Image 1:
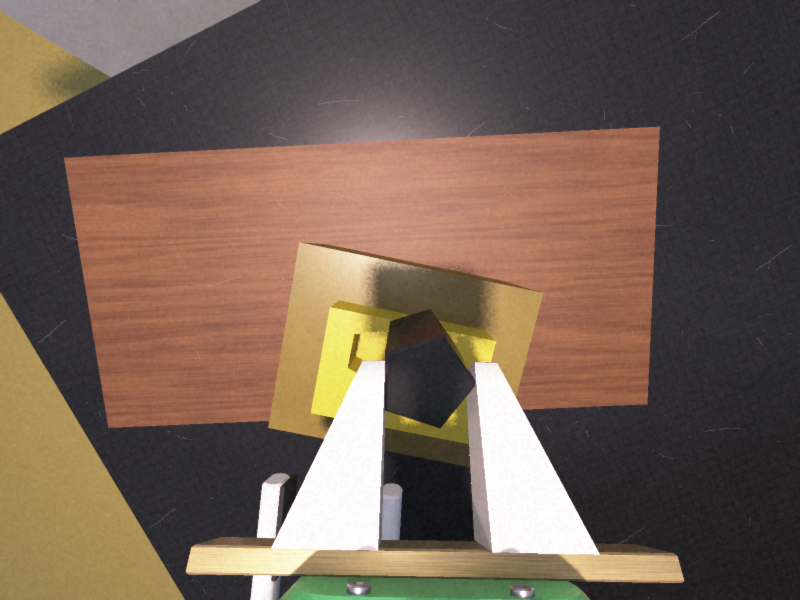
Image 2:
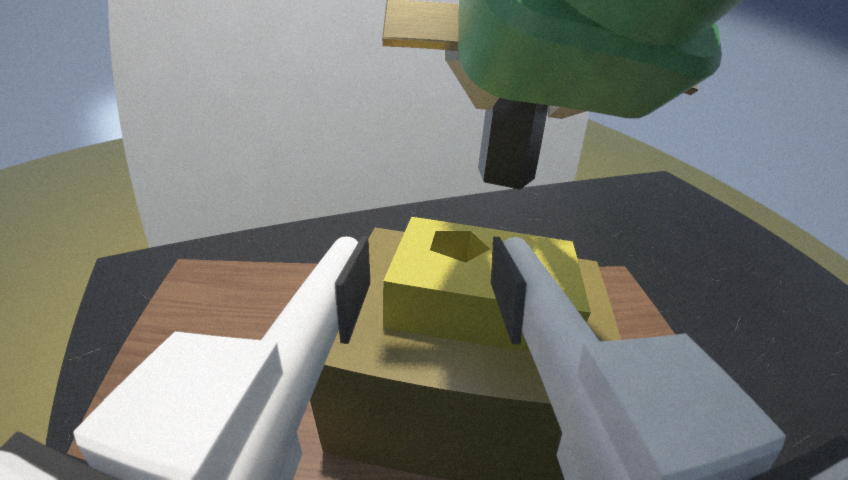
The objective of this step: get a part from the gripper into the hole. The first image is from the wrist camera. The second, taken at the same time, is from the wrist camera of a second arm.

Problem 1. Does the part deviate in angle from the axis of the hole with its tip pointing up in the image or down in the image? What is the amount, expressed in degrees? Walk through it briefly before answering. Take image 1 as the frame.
Tip at (418, 341)
50 mm back along its center line: (425, 382)
If it were straight, that would be at (425, 382)
The difference has a component of 0.0 px down in the image
At about 3.16 px/mm, that's 0.0 / 3.16 = 0.0 mm
Its tail end leans asin(0.0 / 50) = 0° that way
So: 0°
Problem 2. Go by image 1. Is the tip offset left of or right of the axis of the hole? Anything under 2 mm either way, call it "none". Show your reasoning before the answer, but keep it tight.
Tip at (418, 341), hole at (374, 356)
Gap along the axis ≈ 30.3 mm
Pushed straight in, it lands at (415, 327)
Its miss has a component of 41.3 px right
Scale that way ≈ 1.91 px/mm
Offset = 41.3 / 1.91 = 21.6 mm
So: Right
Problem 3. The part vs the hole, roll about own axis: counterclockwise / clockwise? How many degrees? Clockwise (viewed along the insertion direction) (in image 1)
Counterclockwise, 11°
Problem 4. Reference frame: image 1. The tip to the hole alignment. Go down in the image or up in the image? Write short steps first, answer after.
Tip at (418, 341), hole at (374, 356)
Gap along the axis ≈ 30.3 mm
Pushed straight in, it lands at (415, 327)
Its miss has a component of 28.9 px up in the image
Scale that way ≈ 1.86 px/mm
Offset = 28.9 / 1.86 = 15.5 mm
So: Down
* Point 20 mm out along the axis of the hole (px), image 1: (371, 368)
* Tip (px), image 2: (505, 177)
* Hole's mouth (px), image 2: (458, 244)
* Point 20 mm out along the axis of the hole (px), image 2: (463, 207)
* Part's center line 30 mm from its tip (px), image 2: (514, 119)
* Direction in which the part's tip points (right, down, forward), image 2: [-0.07, 0.85, 0.52]
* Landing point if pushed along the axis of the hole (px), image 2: (495, 230)
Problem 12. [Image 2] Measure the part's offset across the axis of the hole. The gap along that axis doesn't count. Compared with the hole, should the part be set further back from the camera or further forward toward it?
Further forward
